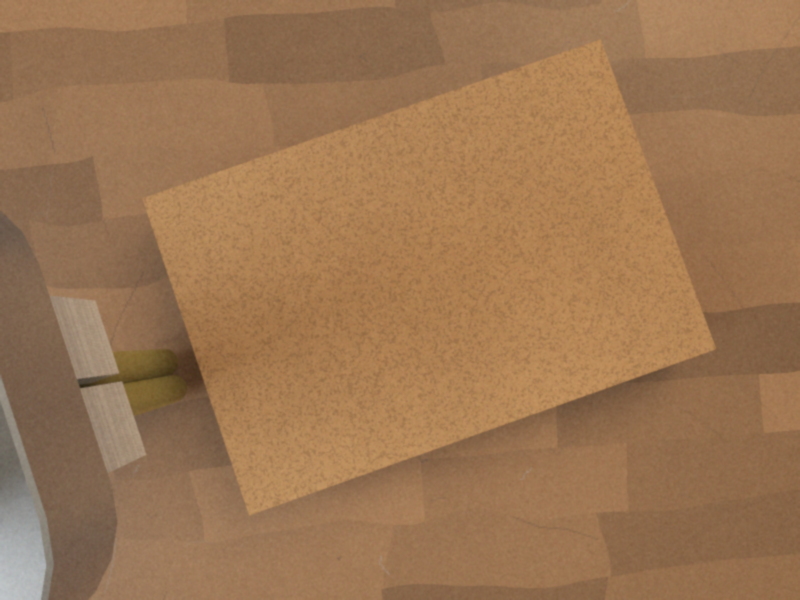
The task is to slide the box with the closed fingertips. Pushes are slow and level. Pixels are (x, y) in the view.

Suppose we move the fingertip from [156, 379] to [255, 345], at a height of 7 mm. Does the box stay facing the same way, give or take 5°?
Yes.
